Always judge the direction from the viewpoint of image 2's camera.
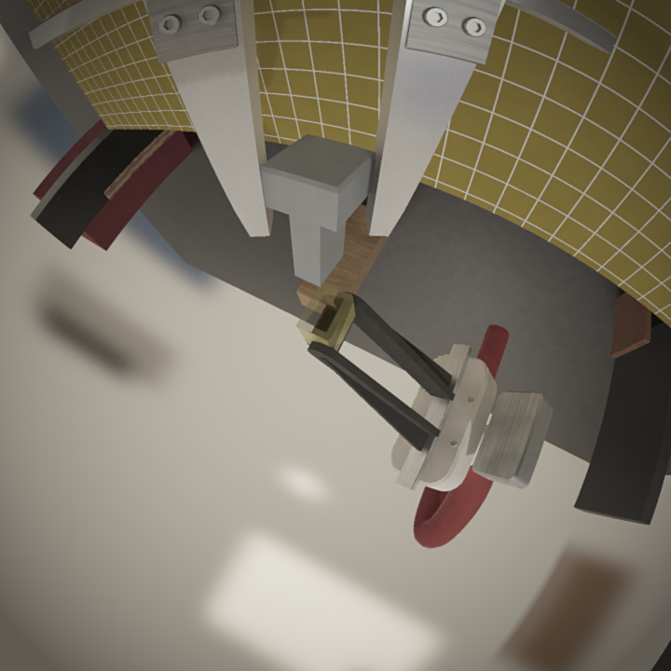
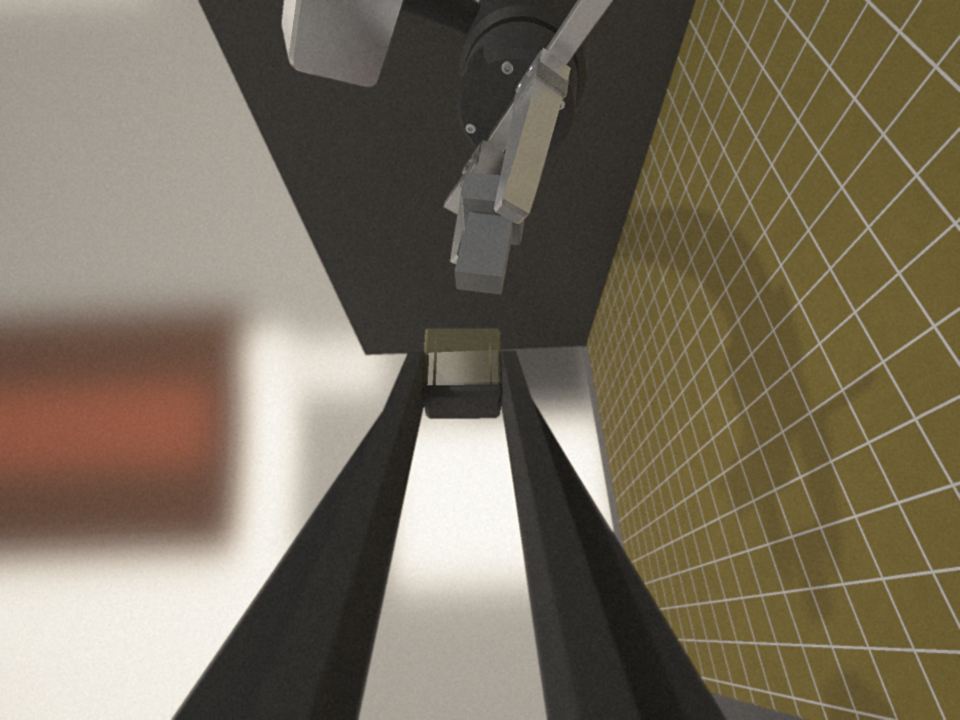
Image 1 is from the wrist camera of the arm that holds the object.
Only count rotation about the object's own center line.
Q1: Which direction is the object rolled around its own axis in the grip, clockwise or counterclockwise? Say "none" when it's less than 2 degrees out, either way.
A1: Counterclockwise

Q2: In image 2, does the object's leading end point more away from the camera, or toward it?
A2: Toward

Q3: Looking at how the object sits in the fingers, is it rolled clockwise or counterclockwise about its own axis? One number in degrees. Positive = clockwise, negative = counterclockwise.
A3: -30
